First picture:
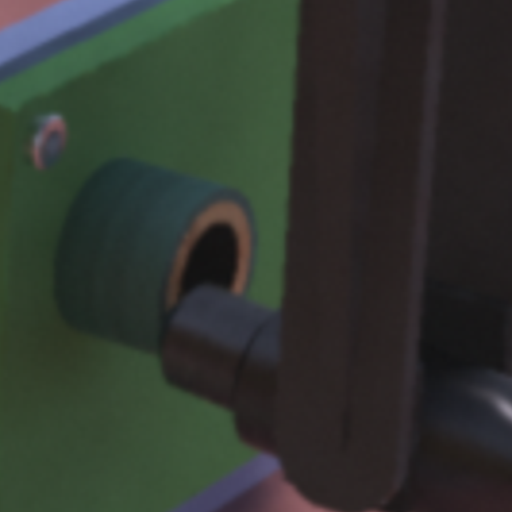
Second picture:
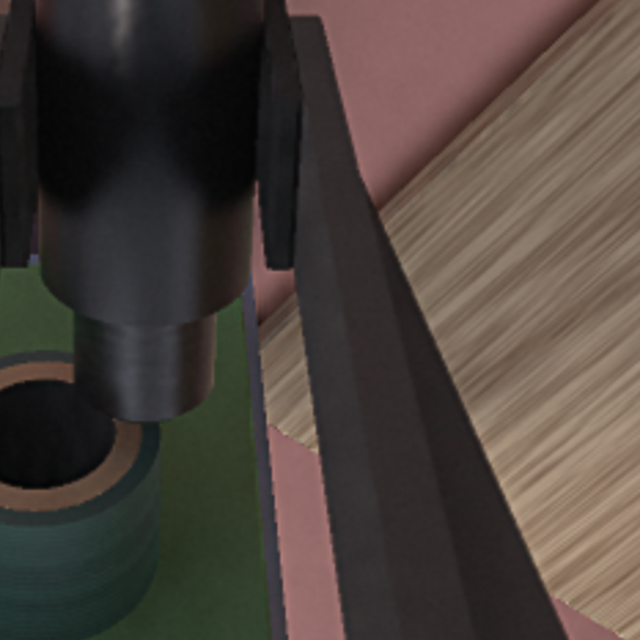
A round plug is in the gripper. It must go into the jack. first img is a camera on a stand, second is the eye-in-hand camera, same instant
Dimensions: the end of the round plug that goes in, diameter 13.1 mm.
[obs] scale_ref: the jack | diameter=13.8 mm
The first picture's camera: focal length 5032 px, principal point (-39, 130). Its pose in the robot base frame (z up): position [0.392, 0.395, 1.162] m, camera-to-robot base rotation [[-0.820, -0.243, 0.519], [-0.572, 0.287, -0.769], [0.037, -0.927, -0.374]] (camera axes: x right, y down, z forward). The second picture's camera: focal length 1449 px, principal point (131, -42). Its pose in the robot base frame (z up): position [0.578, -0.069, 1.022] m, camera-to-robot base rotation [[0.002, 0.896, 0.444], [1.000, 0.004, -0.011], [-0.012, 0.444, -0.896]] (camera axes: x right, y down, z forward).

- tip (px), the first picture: (178, 329)
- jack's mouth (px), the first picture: (208, 276)
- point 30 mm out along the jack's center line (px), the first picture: (426, 342)
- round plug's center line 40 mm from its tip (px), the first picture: (469, 451)
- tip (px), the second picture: (143, 392)
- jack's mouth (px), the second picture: (40, 432)
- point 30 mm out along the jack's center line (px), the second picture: (29, 159)
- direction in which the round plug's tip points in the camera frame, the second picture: [-0.01, 0.93, 0.36]
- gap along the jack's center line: 0.0020 m
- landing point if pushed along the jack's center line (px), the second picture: (143, 408)
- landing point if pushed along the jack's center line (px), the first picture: (164, 325)
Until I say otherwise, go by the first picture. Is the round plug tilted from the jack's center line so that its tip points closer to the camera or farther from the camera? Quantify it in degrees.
closer, 2 degrees
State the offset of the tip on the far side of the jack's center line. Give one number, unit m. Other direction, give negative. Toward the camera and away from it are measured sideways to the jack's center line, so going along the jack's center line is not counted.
-0.0069
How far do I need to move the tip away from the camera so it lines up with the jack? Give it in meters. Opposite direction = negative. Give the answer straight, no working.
0.0069
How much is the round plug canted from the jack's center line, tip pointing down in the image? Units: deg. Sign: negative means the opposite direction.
-5
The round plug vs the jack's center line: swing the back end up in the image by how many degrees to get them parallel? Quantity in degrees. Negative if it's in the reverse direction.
5
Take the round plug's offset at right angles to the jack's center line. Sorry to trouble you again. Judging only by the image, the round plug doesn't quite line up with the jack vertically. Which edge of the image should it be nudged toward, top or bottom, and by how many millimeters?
Top, 7.1 mm
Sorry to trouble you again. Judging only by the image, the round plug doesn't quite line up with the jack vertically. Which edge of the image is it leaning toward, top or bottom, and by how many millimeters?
Bottom, 7.1 mm
